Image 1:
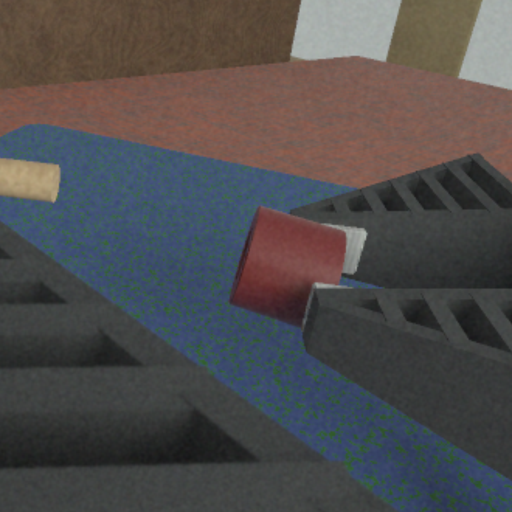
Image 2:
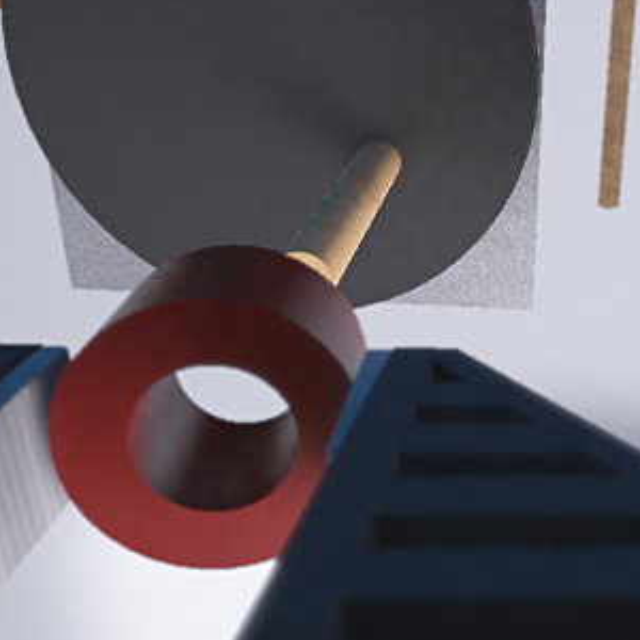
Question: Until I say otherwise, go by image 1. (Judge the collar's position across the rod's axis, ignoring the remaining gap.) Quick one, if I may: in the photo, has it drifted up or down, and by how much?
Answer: Down, 10.5 mm
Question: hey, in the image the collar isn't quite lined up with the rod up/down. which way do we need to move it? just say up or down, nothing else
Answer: up
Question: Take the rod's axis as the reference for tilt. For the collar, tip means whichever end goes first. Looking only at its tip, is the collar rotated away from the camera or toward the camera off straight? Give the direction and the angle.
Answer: Away from the camera, 6°
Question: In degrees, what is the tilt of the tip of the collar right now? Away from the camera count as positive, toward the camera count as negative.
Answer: +6°
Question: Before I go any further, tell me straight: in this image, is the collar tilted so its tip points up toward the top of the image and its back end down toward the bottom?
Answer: Yes
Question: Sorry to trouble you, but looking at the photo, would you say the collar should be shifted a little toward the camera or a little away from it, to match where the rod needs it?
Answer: away
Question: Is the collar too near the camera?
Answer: Yes
